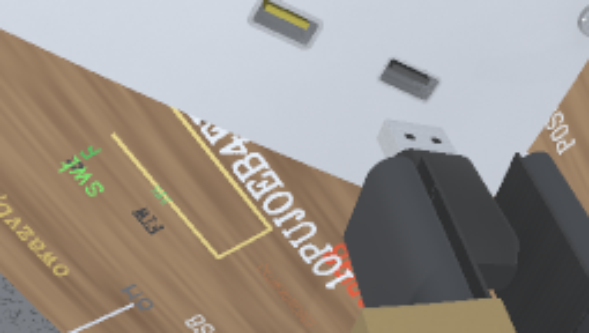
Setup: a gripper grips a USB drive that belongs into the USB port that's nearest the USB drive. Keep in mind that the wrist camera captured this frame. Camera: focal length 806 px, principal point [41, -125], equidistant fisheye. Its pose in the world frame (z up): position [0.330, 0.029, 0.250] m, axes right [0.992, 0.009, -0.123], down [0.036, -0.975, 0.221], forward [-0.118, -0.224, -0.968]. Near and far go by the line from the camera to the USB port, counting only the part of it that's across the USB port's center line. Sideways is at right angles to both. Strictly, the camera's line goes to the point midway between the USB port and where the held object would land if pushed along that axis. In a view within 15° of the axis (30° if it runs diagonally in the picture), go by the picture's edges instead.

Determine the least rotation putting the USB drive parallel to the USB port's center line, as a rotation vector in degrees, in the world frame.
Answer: [0, 0, 0]
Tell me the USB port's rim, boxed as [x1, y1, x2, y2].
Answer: [378, 58, 440, 101]
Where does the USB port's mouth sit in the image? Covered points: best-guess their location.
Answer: [409, 80]
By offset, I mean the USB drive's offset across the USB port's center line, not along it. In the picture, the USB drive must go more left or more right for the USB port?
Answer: More right
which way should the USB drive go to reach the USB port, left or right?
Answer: right
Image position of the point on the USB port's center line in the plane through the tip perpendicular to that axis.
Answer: [439, 128]
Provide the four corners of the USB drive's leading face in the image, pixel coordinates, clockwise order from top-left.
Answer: [384, 117], [442, 126], [433, 147], [375, 139]
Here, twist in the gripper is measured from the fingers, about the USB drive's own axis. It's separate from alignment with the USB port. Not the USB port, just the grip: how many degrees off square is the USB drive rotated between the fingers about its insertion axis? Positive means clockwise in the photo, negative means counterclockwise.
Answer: 7°
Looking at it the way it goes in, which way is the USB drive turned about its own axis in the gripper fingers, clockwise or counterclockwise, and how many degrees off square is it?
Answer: 7° clockwise
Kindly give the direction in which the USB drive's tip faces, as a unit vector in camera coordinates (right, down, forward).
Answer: [0.12, -0.22, 0.97]
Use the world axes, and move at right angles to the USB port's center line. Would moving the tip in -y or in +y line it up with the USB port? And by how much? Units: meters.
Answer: +y, 0.001 m
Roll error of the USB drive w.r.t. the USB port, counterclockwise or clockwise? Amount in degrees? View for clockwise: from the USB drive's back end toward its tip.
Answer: Counterclockwise, 14°
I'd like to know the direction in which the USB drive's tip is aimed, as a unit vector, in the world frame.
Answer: [0.00, 0.00, -1.00]
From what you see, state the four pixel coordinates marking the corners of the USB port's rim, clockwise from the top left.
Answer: [391, 58], [440, 80], [426, 101], [378, 79]
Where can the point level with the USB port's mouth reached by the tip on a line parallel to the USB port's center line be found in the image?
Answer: [382, 84]
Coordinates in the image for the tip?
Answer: [409, 133]
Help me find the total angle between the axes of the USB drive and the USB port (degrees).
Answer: 0°
